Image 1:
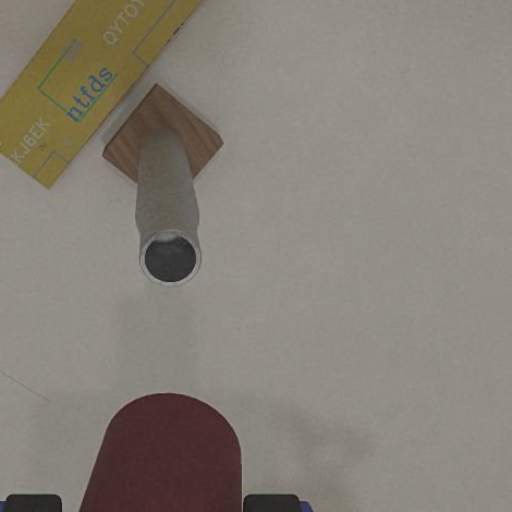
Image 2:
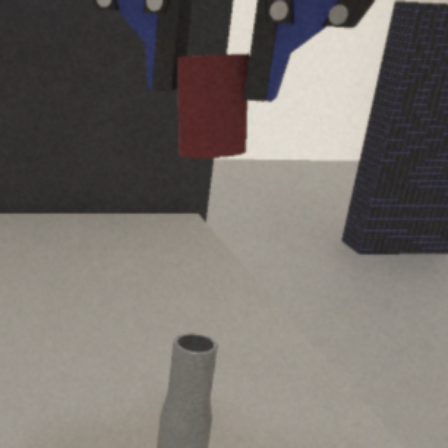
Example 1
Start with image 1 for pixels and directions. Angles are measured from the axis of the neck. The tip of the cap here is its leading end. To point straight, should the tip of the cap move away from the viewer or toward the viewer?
toward
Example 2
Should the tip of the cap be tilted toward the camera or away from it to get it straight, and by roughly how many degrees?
Toward the camera, 4°
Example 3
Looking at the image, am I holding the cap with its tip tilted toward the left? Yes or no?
No
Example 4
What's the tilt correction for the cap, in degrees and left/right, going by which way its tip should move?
7° left
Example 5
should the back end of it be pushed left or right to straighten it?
right
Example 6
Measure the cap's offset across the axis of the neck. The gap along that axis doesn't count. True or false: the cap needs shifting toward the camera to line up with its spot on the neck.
True
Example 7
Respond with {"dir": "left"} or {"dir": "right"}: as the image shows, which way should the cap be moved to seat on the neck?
{"dir": "right"}
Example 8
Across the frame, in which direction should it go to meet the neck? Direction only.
right
